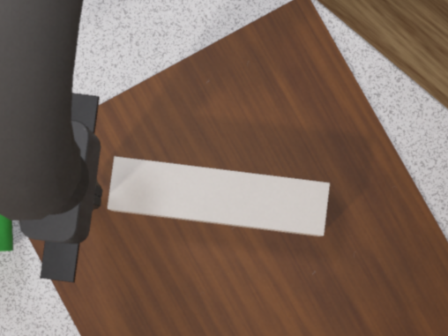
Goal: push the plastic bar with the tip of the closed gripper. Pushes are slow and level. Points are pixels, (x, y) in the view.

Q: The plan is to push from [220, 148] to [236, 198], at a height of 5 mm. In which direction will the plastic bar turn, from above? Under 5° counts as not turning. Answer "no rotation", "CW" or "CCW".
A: CW

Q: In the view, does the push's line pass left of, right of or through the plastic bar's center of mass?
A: Right of it

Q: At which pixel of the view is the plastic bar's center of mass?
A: [218, 197]

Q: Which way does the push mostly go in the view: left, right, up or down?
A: down
